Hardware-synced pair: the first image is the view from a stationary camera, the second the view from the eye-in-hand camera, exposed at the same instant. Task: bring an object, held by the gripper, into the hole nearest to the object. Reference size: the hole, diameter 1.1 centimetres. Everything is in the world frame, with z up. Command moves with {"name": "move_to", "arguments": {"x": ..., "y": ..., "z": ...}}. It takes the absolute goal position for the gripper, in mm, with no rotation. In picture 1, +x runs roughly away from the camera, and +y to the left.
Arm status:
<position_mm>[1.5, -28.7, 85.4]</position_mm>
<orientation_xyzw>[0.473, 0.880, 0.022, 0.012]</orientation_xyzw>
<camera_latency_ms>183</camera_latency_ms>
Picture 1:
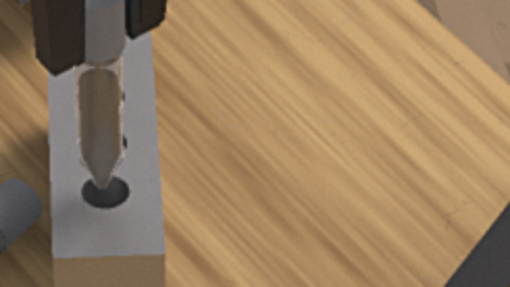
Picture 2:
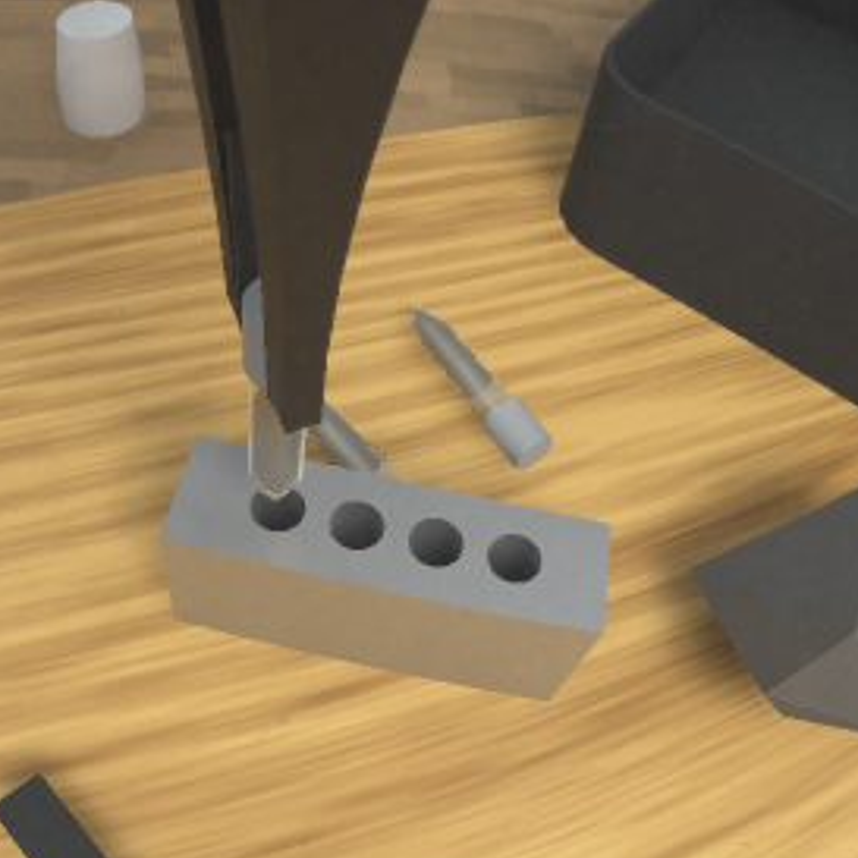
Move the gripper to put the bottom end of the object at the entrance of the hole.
{"name": "move_to", "arguments": {"x": 2.4, "y": -29.5, "z": 82.4}}
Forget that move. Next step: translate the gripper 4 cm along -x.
{"name": "move_to", "arguments": {"x": -38.5, "y": -28.7, "z": 85.4}}
